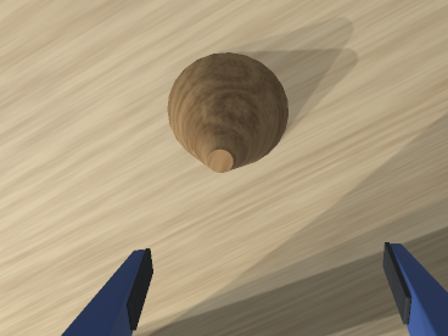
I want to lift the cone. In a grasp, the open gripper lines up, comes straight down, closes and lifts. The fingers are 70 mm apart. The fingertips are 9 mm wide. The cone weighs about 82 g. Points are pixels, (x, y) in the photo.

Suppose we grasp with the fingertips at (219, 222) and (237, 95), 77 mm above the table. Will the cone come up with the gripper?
No.
